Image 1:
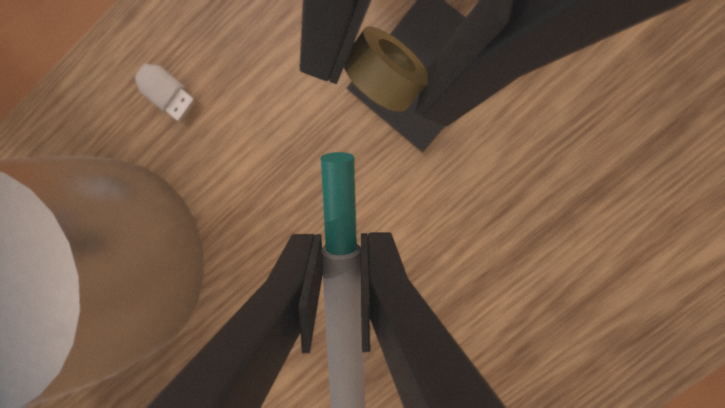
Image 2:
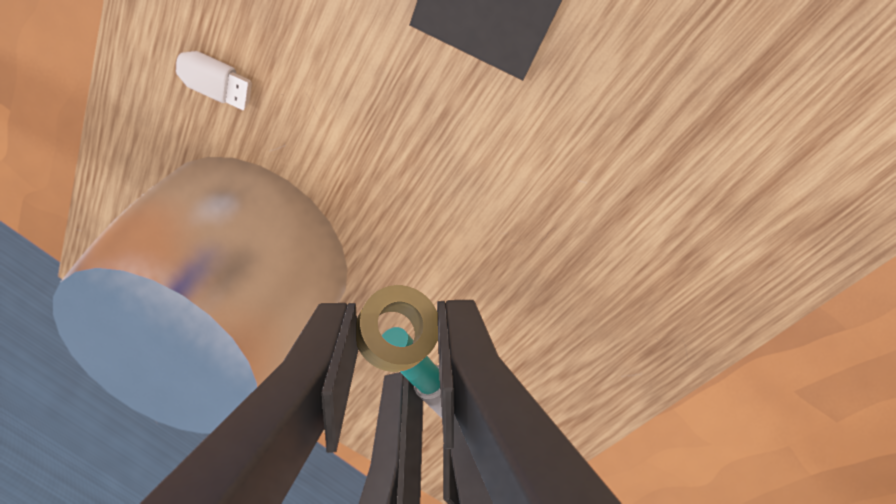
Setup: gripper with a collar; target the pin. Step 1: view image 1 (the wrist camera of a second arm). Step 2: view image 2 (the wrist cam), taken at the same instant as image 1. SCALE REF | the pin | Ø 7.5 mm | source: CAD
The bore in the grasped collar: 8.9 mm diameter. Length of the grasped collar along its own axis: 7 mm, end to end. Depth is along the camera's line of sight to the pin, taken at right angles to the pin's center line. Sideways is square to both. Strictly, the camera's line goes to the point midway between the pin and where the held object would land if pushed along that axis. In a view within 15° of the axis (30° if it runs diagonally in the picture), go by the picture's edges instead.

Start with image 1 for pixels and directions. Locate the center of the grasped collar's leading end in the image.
(375, 83)

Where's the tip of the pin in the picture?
(337, 157)

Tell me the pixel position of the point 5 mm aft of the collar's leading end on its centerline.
(390, 63)

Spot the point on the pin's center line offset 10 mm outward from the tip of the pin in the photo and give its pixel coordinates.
(335, 112)

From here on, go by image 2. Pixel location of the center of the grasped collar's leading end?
(392, 333)

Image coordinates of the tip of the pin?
(393, 341)

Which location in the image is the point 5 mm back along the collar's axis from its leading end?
(398, 326)

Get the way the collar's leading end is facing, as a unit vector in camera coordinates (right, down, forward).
[-0.29, 0.36, 0.88]

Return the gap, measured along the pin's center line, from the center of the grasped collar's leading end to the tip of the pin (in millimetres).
17.7 mm

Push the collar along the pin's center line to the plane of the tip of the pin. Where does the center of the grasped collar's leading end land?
(426, 369)

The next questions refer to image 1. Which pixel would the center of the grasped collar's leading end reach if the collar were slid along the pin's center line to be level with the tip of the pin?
(376, 169)

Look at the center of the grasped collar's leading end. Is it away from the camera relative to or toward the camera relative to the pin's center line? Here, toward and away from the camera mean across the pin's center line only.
Toward

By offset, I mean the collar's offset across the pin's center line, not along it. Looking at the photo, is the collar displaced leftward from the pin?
No

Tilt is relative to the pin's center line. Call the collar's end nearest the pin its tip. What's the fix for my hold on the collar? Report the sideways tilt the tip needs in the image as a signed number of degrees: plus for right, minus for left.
36°

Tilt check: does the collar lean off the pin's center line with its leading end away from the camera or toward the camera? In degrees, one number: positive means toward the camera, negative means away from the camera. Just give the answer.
-19

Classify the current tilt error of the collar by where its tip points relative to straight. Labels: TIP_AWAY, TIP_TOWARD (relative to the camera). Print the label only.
TIP_AWAY
